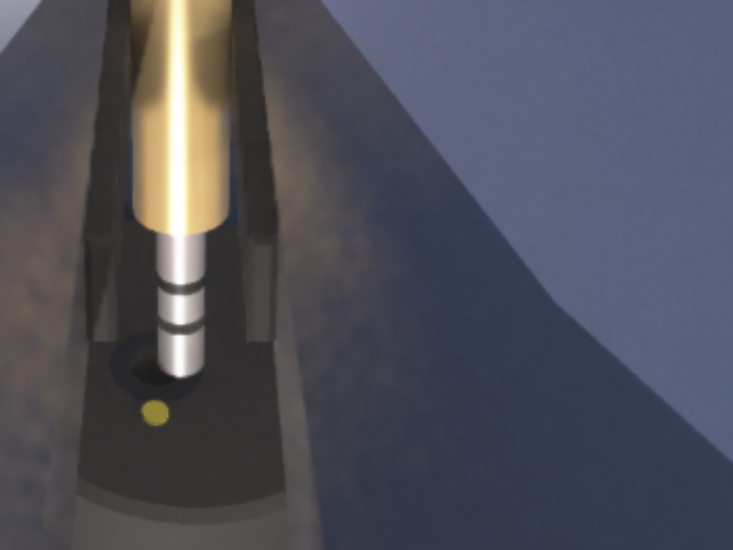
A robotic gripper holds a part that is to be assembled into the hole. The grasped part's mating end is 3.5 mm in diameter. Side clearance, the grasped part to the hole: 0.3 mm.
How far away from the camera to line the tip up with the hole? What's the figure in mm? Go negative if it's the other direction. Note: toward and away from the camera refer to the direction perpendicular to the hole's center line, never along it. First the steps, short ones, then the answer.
Tip at x=181, y=367, hole at x=156, y=366
Gap along the axis ≈ 3.0 mm
Pushed straight in, it lands at x=177, y=394
Its miss has a component of 25.4 px nearer to the camera
Scale that way ≈ 9.88 px/mm
Offset = 25.4 / 9.88 = 2.6 mm
=> 2.6
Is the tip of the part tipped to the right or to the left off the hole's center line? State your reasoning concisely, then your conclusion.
Tip at x=181, y=367
20 mm back along its center line: x=181, y=135
If it were straight, that would be at x=206, y=164
The difference has a component of 28.7 px to the left
At about 14.37 px/mm, that's 28.7 / 14.37 = 2.0 mm
Its back end leans asin(2.0 / 20) = 6° that way, so its tip points to the right
=> Right
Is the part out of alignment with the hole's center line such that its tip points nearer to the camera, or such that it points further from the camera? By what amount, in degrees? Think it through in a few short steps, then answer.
If it were straight, the part would be seen about 43° from end-on
It's seen about 52° from end-on
Its back end leans 52 - 43 = 9° further from the camera, so its tip points nearer to the camera
=> 9° nearer
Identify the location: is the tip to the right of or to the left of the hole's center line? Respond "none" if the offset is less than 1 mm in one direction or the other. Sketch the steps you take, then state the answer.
Tip at x=181, y=367, hole at x=156, y=366
Gap along the axis ≈ 3.0 mm
Pushed straight in, it lands at x=177, y=394
Its miss has a component of 24.5 px to the right
Scale that way ≈ 12.88 px/mm
Offset = 24.5 / 12.88 = 1.9 mm
=> Right
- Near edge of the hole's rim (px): x=153, y=385
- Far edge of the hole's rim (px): x=158, y=346
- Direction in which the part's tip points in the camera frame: [0.00, 0.92, 0.39]
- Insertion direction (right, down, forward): [-0.09, 0.84, 0.54]
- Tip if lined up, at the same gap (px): x=159, y=338
